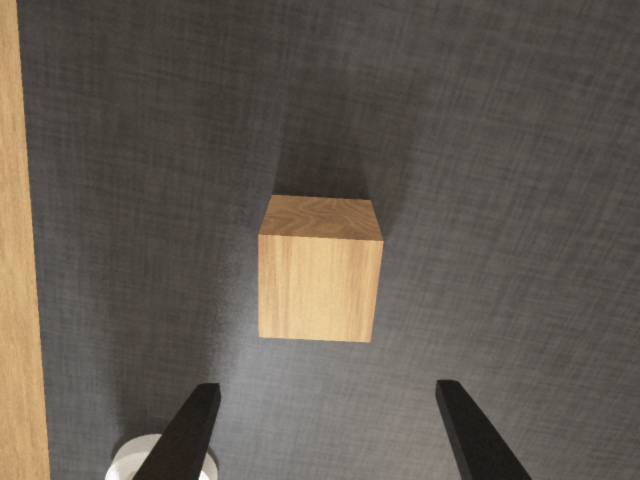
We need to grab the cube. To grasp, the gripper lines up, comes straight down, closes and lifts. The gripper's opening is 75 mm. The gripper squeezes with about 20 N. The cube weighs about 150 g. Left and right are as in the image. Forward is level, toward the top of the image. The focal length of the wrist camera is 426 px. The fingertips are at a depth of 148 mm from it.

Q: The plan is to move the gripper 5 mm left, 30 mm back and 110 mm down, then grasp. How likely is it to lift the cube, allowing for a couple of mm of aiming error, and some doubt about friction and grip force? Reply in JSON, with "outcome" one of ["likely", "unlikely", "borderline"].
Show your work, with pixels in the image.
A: Open fingertips: (256, 295) and (378, 293)
Their height above the table: 32 mm
Way in: clear.
The fingers overlap it by 30 mm from their tips.
Width at the pads: 62 mm
Once gripped, the pads press on it head-on.
Weight: about 150 g
Center of mass: (318, 264), 21 mm horizontally from the middle of where it's gripped
The pads can hold that.
Answer: {"outcome": "likely"}
